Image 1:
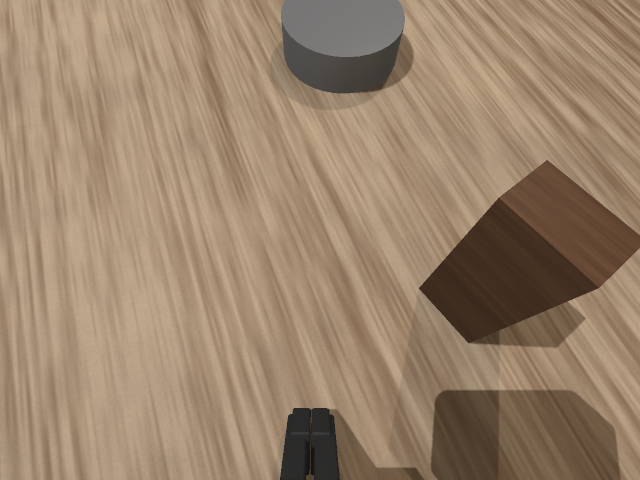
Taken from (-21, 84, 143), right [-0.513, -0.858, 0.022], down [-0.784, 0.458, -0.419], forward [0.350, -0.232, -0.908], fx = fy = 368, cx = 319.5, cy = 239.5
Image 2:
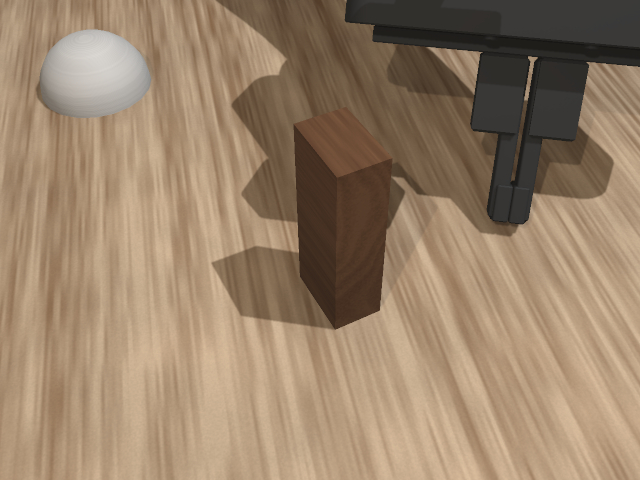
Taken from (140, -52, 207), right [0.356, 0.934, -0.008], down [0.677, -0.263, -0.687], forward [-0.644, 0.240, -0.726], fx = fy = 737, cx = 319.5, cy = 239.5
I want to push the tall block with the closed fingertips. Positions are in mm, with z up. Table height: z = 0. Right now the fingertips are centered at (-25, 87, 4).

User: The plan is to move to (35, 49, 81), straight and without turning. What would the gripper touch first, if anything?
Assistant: Nothing
